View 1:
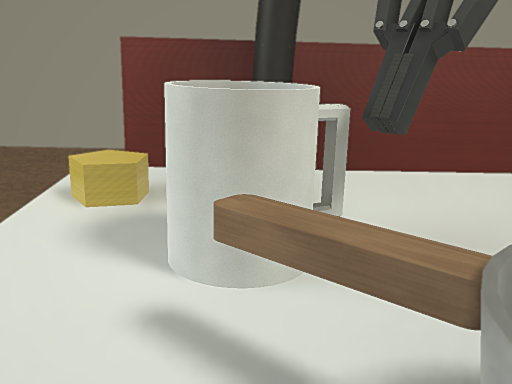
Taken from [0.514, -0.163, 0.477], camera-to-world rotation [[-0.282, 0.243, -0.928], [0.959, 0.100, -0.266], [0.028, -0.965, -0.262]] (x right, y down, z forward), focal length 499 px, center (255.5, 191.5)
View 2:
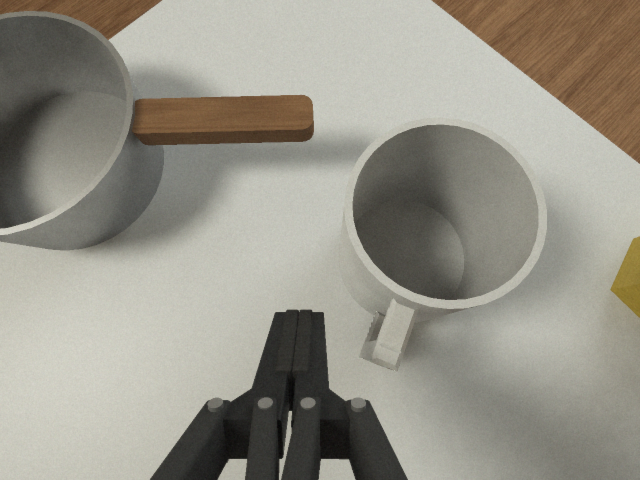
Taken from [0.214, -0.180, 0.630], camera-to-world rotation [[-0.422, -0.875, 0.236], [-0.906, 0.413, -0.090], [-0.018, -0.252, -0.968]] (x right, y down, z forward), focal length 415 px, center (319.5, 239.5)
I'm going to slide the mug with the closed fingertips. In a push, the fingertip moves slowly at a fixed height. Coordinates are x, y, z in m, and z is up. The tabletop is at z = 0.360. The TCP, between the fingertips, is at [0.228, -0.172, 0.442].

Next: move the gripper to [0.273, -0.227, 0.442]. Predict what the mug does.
It slides, and turns clockwise by about 35° (seen from above).

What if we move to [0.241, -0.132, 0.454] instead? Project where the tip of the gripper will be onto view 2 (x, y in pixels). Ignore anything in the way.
[196, 337]

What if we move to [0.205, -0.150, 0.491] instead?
[254, 416]

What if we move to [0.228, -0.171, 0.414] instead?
[301, 330]

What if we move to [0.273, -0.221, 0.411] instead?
[350, 216]
